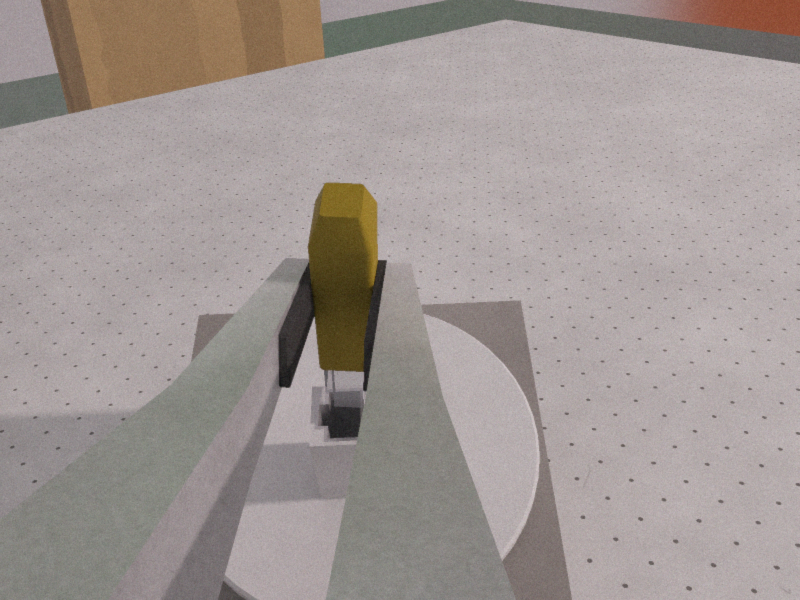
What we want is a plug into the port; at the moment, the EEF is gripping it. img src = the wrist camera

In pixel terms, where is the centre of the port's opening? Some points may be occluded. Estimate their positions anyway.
x=344, y=414
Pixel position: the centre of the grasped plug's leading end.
x=351, y=386
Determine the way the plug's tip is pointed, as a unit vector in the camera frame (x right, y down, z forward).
[-0.02, 0.65, 0.76]
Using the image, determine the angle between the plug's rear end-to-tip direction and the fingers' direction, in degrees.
62°
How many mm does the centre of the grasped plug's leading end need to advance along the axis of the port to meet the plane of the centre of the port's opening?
5.3 mm
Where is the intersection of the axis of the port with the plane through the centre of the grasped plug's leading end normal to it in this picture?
x=342, y=401
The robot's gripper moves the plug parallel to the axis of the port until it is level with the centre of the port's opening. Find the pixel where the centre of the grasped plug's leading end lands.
x=353, y=398
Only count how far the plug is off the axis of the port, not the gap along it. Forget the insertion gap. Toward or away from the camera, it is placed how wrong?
Too far away from the camera
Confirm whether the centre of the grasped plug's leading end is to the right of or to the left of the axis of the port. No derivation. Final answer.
right
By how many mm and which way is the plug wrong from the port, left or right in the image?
2.5 mm right
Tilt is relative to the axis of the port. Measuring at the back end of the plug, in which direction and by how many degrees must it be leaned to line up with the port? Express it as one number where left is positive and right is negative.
+3°
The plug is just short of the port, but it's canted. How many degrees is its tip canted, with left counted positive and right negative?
+3°
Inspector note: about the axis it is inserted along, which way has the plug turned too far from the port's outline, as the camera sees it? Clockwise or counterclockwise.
clockwise
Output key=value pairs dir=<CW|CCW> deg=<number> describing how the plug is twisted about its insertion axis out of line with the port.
dir=CW deg=4
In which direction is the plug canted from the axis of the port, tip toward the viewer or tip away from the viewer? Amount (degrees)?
away, 1°
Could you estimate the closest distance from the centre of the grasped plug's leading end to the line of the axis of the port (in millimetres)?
4.5 mm
